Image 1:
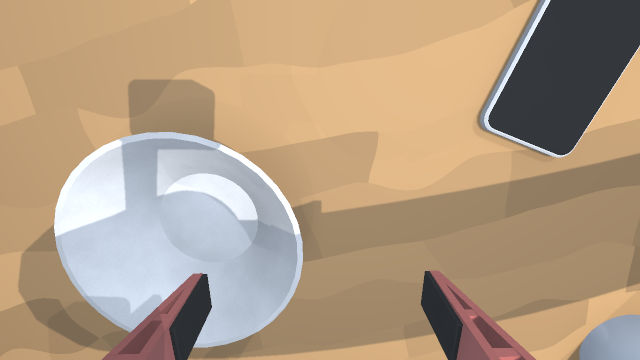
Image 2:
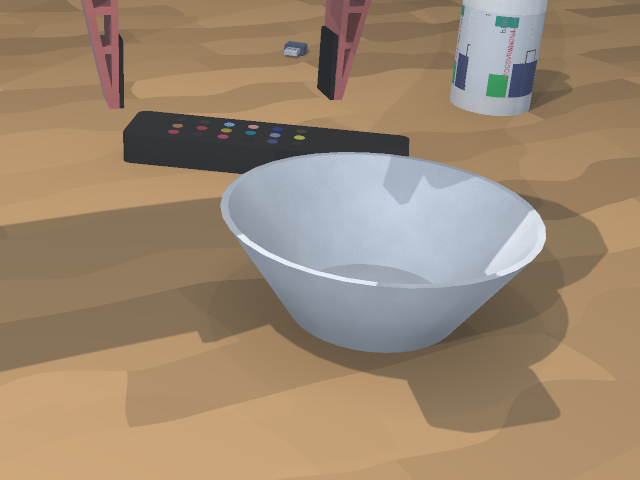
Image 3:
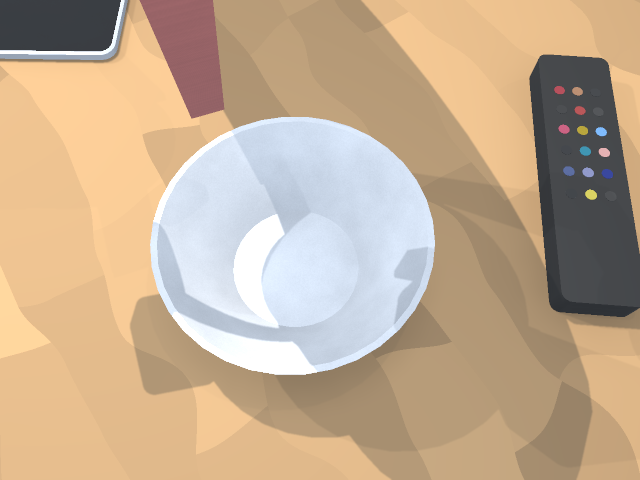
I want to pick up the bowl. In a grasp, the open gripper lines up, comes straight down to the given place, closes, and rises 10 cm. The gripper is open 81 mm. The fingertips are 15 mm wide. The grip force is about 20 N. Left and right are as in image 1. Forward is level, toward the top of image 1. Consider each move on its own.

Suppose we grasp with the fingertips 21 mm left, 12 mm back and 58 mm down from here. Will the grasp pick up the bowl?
No

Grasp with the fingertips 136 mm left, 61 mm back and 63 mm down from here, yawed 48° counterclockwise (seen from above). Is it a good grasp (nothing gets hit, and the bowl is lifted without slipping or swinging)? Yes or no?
No

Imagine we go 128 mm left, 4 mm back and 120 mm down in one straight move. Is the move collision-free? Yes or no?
No

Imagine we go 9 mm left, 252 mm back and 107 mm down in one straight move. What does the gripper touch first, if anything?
The remote

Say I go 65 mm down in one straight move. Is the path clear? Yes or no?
Yes
